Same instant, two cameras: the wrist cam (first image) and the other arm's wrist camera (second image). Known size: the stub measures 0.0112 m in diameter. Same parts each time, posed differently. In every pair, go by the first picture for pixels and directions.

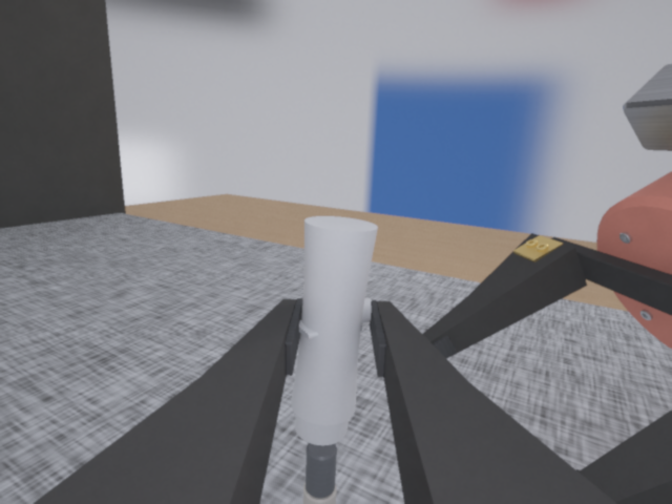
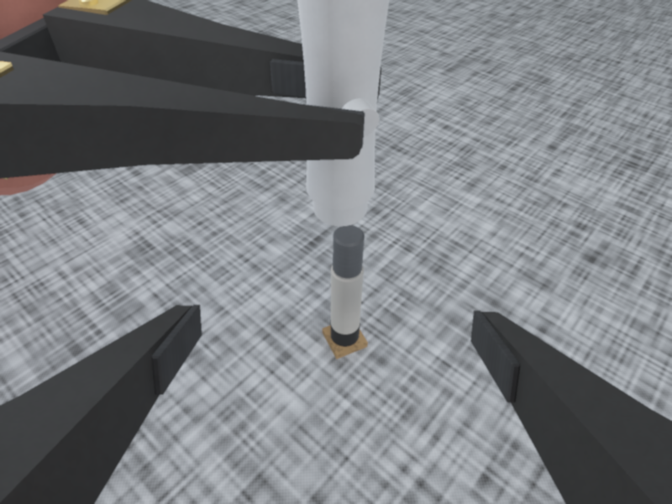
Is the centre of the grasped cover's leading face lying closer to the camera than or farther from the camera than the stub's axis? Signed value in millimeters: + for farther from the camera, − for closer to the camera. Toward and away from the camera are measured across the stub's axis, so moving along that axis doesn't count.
-3

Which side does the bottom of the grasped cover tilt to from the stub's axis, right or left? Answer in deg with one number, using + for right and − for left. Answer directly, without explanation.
-3

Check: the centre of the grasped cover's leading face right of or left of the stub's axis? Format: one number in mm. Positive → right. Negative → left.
-1

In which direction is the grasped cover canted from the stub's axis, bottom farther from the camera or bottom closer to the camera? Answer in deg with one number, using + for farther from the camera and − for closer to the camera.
0

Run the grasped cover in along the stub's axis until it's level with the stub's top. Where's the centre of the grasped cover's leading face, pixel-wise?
(320, 453)

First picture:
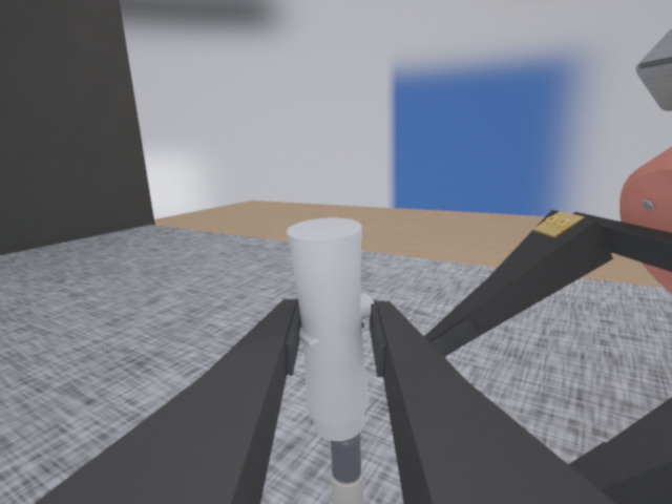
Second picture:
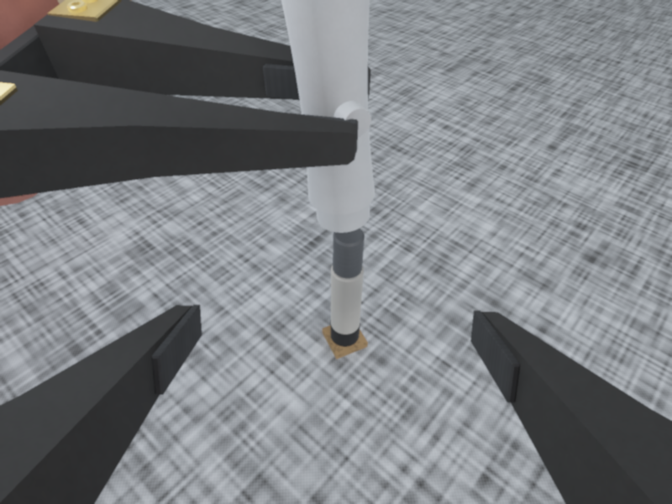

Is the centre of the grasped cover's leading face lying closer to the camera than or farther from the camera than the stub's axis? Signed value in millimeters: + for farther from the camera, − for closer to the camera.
-2

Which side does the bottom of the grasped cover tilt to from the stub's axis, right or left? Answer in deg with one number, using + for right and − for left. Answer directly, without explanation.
1

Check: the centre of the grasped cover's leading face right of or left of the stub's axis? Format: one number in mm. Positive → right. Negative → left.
-2

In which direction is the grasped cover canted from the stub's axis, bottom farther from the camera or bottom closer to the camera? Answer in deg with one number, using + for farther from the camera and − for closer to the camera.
5

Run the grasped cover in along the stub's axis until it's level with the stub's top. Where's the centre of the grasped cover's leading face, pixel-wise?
(339, 436)
